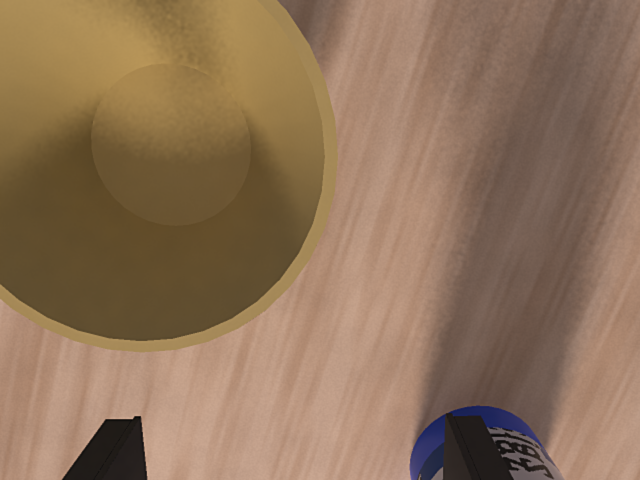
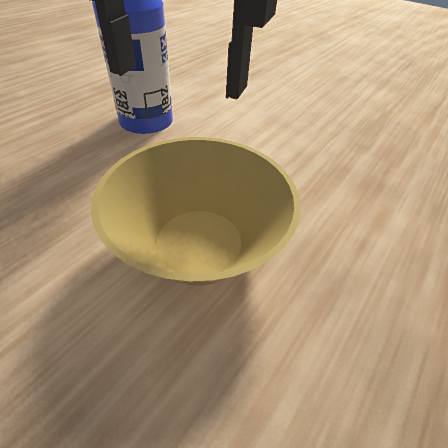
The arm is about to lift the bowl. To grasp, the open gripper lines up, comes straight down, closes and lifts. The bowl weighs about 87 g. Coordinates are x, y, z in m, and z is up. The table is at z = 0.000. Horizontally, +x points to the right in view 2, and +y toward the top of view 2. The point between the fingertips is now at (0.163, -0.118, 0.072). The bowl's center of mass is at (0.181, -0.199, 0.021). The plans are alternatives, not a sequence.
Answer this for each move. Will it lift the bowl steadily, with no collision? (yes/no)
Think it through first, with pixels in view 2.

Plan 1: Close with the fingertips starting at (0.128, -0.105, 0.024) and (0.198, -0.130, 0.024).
Open fingertips: (139, 133) and (226, 154)
Their height above the table: 0.024 m
Way in: clear.
Between the pads: nothing. They close 0.005 m to the side of it.
Answer: no

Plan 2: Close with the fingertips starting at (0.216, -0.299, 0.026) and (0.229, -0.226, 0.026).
Open fingertips: (274, 410) and (284, 257)
Their height above the table: 0.026 m
Way in: a finger hits the bowl at (293, 233).
Answer: no
